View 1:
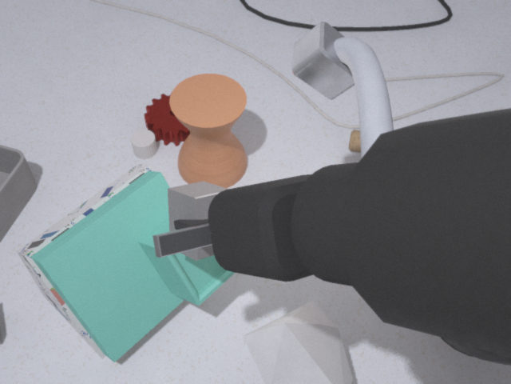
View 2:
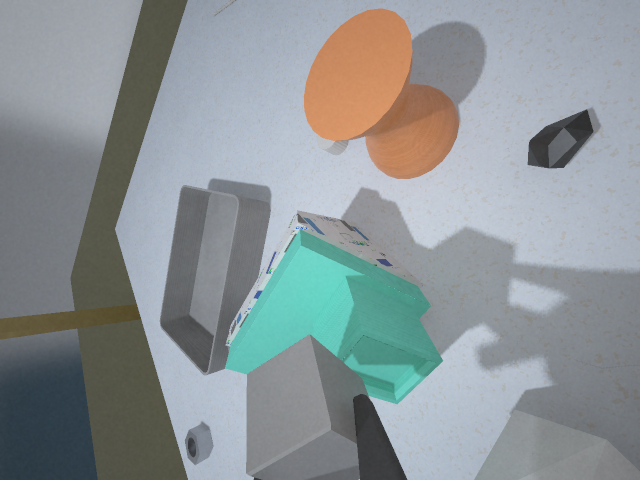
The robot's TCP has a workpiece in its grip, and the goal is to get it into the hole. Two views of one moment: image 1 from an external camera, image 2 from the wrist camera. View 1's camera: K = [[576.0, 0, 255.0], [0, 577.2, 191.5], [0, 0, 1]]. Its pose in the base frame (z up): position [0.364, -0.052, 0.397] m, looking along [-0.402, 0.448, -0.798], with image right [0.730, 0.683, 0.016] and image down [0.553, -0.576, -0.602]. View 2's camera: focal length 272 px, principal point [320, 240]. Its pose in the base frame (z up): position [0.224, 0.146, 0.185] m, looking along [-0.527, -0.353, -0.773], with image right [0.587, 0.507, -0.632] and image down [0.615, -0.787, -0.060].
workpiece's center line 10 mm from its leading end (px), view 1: [195, 217]
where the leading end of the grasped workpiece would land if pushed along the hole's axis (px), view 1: [174, 211]
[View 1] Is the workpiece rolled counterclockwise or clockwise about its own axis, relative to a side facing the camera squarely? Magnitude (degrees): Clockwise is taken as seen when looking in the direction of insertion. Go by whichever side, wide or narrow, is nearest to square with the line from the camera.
counterclockwise, 29°
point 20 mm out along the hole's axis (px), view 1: [218, 267]
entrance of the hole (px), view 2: [381, 370]
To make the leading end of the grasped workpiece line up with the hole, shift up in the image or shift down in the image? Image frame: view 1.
down
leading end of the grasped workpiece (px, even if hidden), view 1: [186, 214]
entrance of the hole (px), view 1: [201, 262]
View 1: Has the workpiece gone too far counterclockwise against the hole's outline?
No
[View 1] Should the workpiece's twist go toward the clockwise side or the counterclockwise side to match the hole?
counterclockwise
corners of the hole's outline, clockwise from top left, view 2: [364, 339], [430, 364], [395, 397], [331, 377]
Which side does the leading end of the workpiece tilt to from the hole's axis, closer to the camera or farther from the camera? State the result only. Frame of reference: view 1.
closer
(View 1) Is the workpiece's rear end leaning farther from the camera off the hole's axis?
yes
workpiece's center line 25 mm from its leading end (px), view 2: [325, 454]
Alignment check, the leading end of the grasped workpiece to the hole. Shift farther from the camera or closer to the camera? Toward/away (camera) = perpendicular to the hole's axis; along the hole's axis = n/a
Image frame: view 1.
farther
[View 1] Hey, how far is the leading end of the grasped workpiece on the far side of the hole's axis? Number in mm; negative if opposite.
-31.0
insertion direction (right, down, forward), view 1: [-0.60, -0.09, 0.80]
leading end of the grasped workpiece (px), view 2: [309, 374]
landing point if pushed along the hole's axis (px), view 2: [306, 342]
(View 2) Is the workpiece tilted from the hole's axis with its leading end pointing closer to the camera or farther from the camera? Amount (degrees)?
closer, 5°
